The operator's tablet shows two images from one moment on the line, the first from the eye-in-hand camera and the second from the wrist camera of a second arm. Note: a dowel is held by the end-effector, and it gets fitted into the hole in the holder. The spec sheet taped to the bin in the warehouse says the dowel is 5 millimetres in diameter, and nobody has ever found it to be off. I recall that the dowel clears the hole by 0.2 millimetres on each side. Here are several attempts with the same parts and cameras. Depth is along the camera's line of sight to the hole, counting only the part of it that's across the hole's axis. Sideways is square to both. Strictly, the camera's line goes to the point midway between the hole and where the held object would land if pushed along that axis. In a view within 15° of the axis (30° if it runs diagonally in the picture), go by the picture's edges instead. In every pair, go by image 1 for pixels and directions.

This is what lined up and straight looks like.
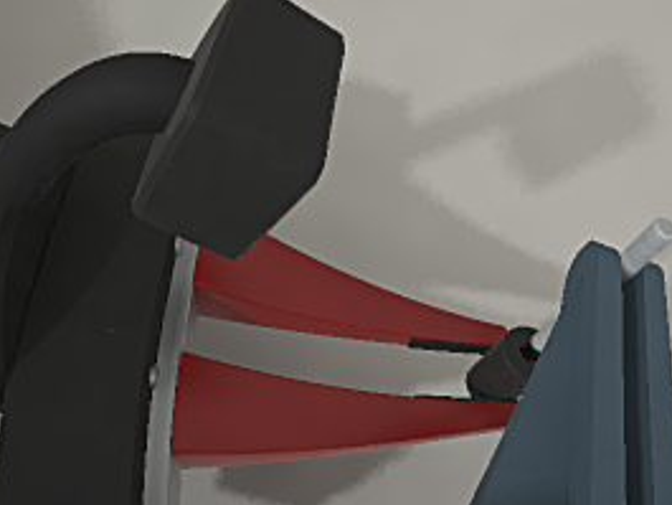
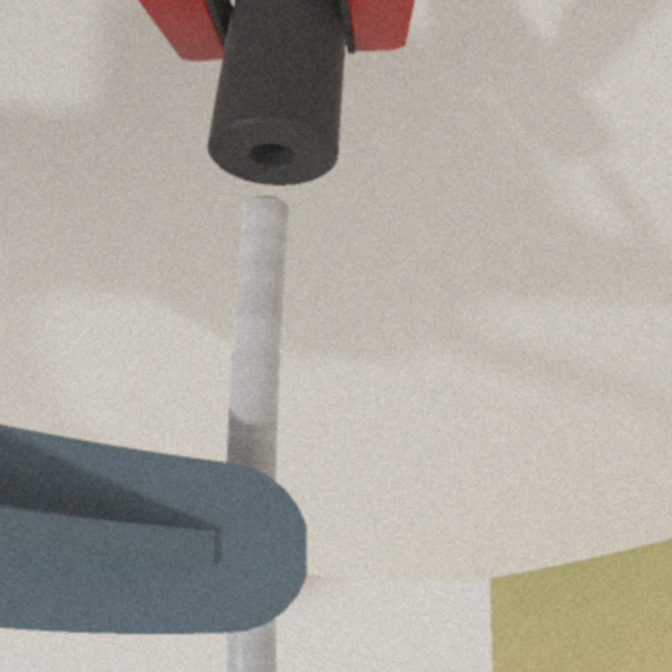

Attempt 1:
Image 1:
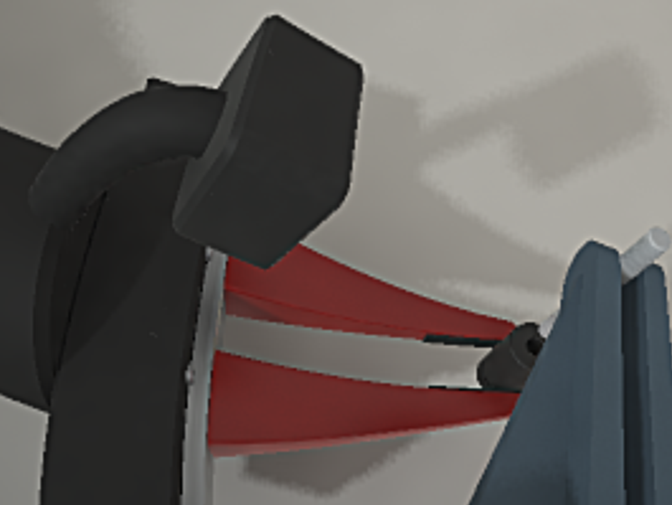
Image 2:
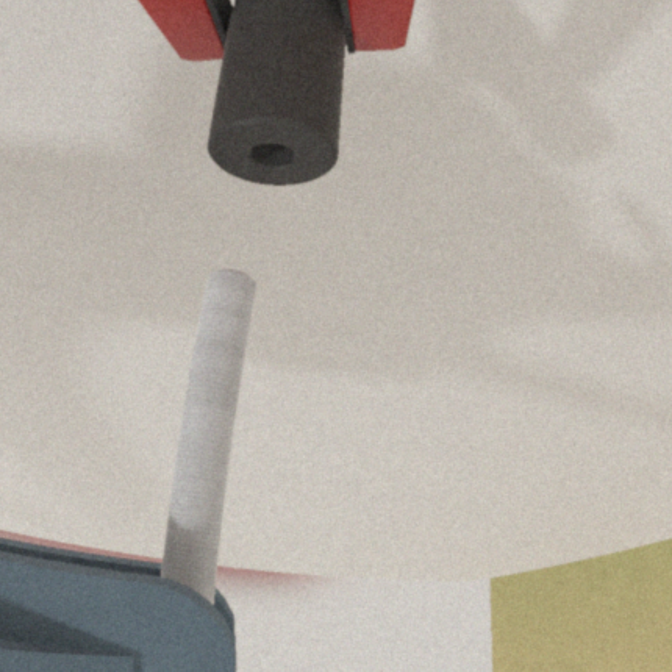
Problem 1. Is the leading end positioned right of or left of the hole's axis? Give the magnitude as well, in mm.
1.0 mm left
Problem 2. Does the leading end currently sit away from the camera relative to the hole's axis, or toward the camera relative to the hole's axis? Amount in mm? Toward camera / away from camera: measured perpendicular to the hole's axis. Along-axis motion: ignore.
4.1 mm toward
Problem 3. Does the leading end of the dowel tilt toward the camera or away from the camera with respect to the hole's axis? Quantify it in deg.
6° away
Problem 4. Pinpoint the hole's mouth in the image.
[535, 346]
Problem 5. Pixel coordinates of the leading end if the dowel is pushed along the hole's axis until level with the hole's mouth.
[523, 351]
